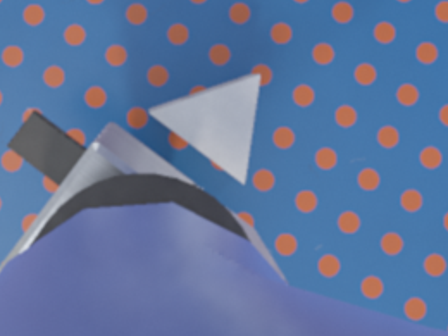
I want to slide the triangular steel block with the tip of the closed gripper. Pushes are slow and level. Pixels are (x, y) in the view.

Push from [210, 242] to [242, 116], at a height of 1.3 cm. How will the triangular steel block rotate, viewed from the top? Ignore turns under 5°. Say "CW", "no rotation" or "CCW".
CCW
